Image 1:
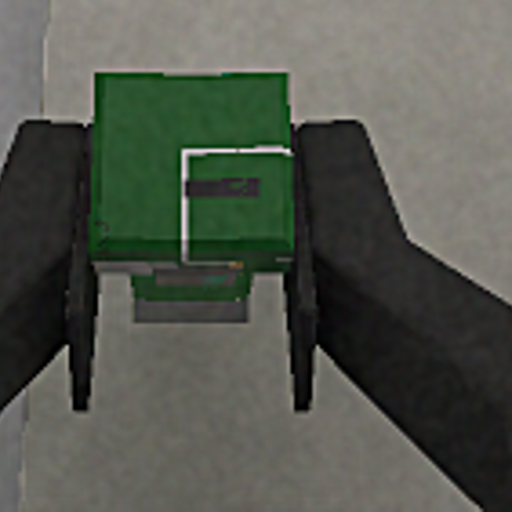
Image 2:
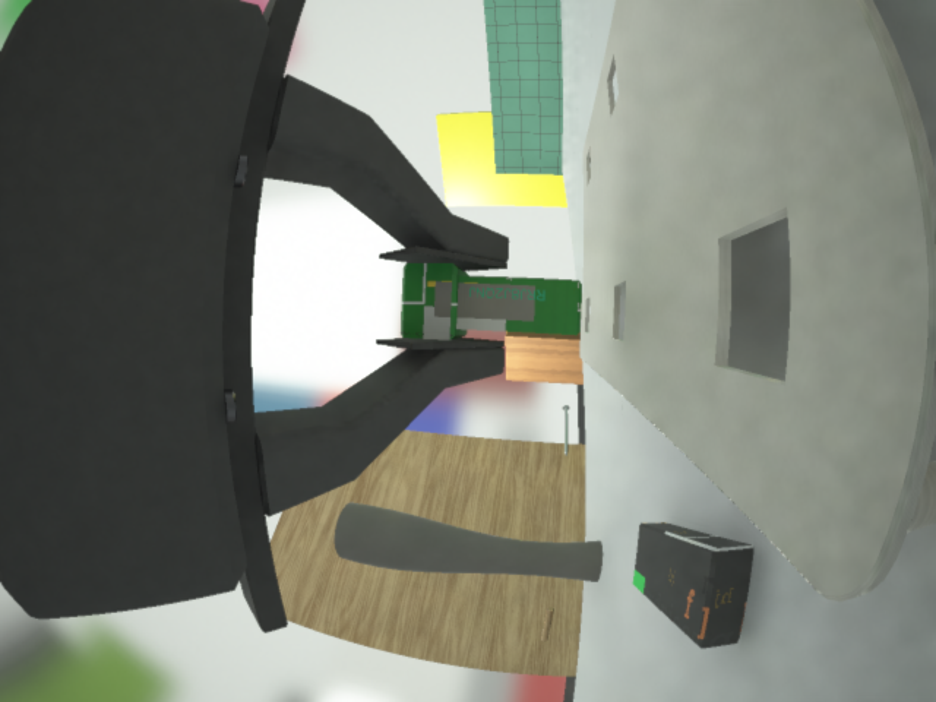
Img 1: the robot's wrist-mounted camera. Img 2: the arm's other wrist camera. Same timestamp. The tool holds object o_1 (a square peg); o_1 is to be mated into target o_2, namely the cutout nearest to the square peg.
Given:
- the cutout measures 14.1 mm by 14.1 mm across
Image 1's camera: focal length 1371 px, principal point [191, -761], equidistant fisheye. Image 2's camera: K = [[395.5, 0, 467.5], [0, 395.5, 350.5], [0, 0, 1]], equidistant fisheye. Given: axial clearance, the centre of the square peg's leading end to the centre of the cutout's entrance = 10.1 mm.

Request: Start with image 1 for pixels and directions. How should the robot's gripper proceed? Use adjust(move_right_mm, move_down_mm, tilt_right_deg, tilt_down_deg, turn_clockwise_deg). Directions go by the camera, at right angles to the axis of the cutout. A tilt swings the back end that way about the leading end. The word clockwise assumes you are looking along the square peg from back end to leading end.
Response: adjust(-0.1, 0.3, 0, 0, 0)
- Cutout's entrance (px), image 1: [190, 270]
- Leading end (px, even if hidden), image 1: [191, 252]
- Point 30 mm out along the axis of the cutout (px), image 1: [190, 217]
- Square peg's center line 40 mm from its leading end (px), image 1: [191, 166]
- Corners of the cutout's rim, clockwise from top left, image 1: [133, 218], [247, 218], [249, 322], [131, 322]
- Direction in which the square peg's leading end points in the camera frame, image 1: [0.00, 0.81, 0.58]
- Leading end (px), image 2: [579, 308]
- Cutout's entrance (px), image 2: [619, 311]
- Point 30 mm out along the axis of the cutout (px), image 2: [499, 305]
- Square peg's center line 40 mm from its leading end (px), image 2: [422, 302]
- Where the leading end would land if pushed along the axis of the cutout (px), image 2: [618, 311]
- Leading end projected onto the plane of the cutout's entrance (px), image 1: [191, 268]
